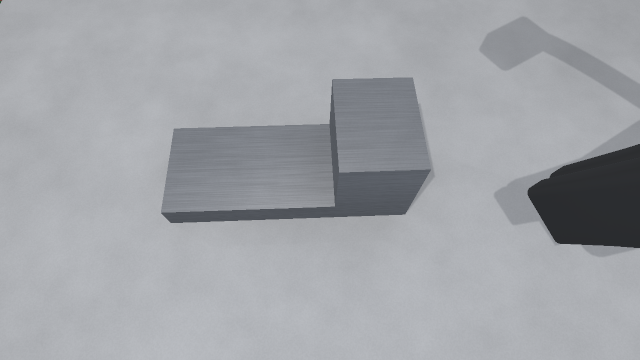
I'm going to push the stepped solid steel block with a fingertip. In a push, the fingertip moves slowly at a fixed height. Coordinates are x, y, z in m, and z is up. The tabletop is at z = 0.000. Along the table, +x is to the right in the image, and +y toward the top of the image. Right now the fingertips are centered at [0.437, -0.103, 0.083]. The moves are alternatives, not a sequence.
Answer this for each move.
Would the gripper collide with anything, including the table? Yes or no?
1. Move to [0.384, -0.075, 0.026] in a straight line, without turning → Yes
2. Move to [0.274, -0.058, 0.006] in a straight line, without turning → Yes
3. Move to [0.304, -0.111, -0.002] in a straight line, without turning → Yes
